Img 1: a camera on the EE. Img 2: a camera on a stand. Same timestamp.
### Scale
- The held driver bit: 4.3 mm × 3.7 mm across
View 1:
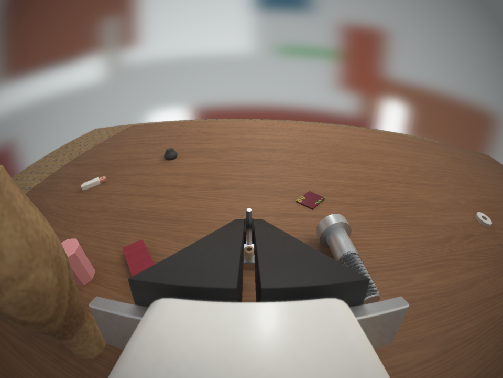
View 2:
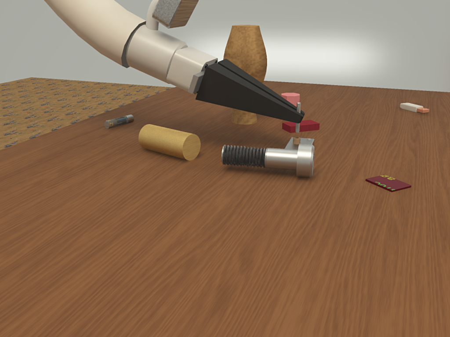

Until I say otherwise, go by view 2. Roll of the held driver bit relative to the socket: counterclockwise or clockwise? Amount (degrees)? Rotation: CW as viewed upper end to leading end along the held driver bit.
Can't tell exactly from this view: probably between 29° clockwise and 30° counterclockwise. I'd look again from closer, or from another side.
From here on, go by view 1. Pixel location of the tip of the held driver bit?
(249, 243)
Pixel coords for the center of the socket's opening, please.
(249, 249)
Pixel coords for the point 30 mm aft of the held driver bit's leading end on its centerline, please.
(248, 212)
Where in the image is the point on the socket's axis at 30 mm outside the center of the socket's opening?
(249, 219)
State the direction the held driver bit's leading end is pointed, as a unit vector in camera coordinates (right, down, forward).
[0.00, 0.86, 0.51]
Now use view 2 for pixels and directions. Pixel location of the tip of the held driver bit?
(297, 132)
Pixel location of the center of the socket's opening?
(296, 137)
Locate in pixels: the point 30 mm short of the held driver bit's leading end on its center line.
(298, 105)
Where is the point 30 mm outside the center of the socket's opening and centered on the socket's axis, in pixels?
(298, 110)
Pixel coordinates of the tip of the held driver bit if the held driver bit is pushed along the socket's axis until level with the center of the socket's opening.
(297, 137)
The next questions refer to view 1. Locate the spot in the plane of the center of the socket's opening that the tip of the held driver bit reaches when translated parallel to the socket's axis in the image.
(249, 249)
